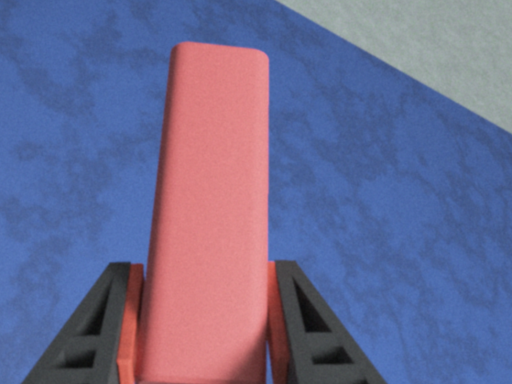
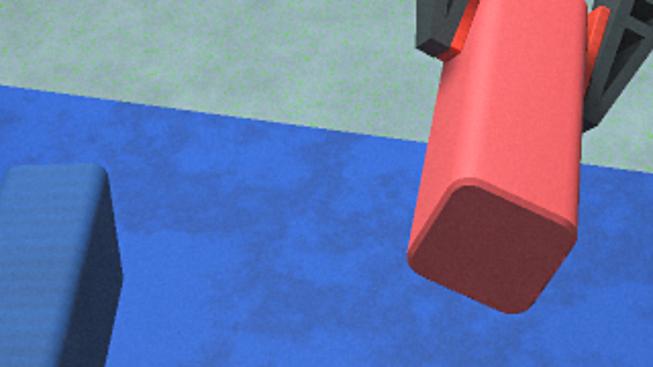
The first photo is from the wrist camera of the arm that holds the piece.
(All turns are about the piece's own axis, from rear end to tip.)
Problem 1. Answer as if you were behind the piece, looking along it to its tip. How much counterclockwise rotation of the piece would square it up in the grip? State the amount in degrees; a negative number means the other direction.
5
